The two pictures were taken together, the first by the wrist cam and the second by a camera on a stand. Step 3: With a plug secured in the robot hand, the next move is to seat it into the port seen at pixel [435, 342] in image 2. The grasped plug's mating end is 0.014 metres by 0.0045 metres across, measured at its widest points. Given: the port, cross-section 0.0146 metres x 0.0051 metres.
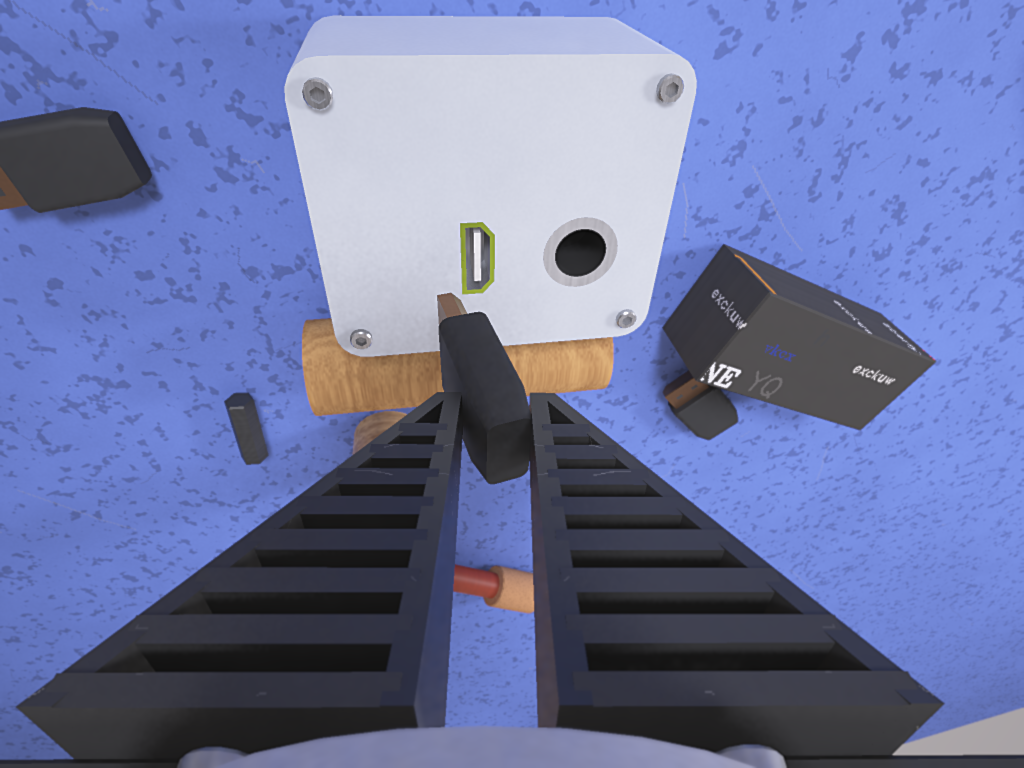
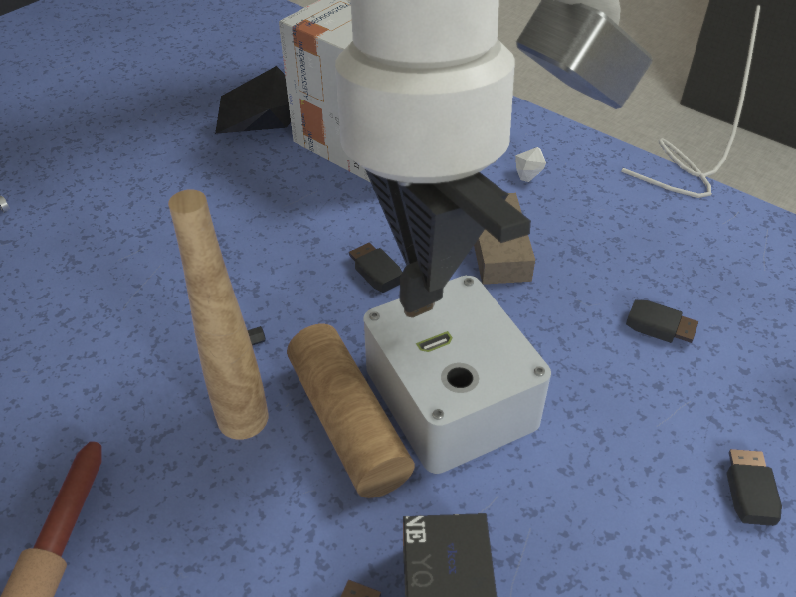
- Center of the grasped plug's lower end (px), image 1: (449,322)
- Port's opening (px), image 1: (477,259)
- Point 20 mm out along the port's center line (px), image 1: (491,312)
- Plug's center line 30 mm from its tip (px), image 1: (501,436)
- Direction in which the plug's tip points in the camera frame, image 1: [-0.34, -0.67, 0.66]
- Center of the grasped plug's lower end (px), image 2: (420,310)
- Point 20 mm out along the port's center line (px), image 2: (436,312)
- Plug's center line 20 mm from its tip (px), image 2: (421,285)
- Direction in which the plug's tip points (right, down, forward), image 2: [-0.01, 0.54, 0.84]
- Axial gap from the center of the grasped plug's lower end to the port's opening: 16.3 mm
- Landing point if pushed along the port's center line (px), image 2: (419,334)
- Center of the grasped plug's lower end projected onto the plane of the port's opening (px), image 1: (442,278)
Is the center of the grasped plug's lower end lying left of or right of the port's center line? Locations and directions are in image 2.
Left
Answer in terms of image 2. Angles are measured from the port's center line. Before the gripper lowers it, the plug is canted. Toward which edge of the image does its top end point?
Right
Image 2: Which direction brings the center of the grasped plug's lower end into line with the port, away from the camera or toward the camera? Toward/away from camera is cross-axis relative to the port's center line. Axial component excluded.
Toward
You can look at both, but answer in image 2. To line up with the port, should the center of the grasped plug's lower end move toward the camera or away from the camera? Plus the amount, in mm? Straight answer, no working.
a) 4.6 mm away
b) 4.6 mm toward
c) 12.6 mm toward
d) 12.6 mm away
b
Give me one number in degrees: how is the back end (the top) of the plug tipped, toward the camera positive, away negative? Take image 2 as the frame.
+11°
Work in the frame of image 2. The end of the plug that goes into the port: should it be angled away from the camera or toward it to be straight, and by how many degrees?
Toward the camera, 11°
